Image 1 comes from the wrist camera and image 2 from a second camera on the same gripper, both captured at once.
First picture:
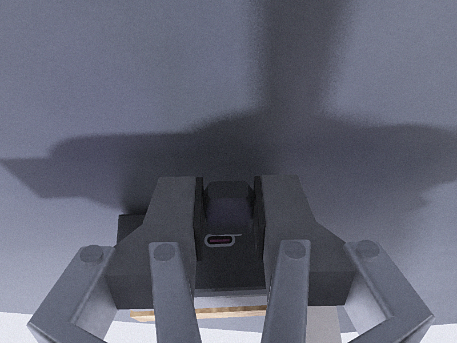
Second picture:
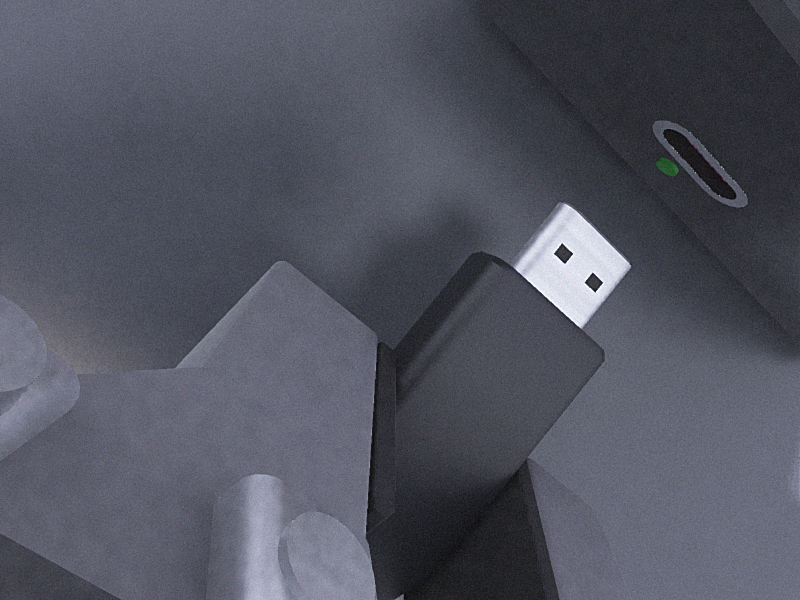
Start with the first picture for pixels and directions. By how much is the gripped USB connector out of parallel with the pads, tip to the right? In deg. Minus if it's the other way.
1
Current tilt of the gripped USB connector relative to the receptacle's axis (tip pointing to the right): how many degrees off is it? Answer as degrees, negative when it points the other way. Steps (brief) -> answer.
Tip at (230, 232)
30 mm back along its center line: (228, 197)
If it were straight, that would be at (229, 196)
The difference has a component of 1.3 px to the left
At about 3.95 px/mm, that's 1.3 / 3.95 = 0.3 mm
Its tail end leans asin(0.3 / 30) = 1° that way, so its tip points to the right
Answer: 1
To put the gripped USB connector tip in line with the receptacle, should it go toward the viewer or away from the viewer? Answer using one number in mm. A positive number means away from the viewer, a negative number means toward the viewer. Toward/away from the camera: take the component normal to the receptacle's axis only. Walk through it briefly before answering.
The first picture: tip at (230, 232), receptacle at (219, 239)
The second picture: tip at (596, 233), receptacle at (700, 164)
Let g be the gap along the axis, d the offset away from the first picture's camera, and s the offset to the right in the first picture
s ≈ 3.6 mm
In the first picture it looks 2.1 mm out along the axis: 0.28 g + 0.96 d - 0.04 s = 2.1
In the second picture it looks 8.5 mm out along the axis: 0.92 g + 0.35 d - 0.19 s = 8.5
Solving: g = 10.2 mm, d = -0.6 mm
Answer: 0.6
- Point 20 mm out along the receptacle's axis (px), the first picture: (217, 220)
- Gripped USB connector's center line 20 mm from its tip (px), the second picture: (439, 429)
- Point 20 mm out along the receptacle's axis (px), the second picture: (546, 351)
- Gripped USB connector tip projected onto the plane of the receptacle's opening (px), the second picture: (678, 134)
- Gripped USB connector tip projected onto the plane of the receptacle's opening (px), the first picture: (230, 241)
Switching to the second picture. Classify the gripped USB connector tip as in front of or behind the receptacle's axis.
In front
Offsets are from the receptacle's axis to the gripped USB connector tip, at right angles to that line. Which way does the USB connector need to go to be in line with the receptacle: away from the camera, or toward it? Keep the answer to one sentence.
It needs to go away from the camera.
